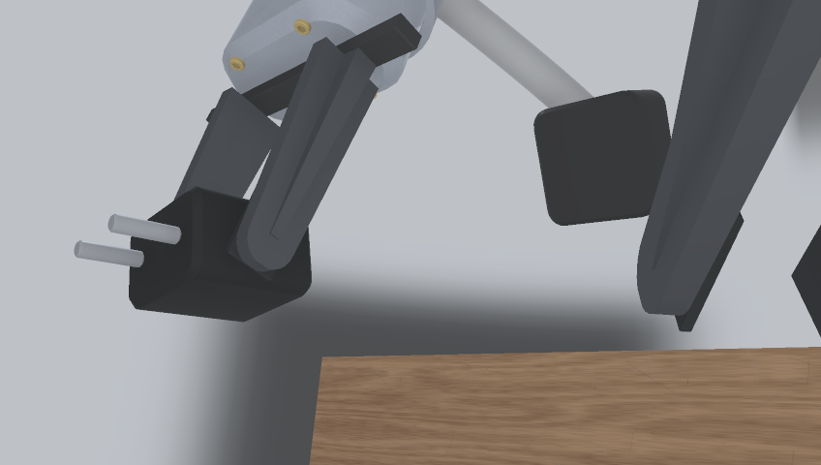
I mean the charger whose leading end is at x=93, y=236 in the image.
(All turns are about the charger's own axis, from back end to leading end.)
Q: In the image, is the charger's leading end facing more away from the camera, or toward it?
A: Toward

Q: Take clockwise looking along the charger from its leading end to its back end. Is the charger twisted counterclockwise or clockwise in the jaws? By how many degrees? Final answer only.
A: Counterclockwise, 10.9°
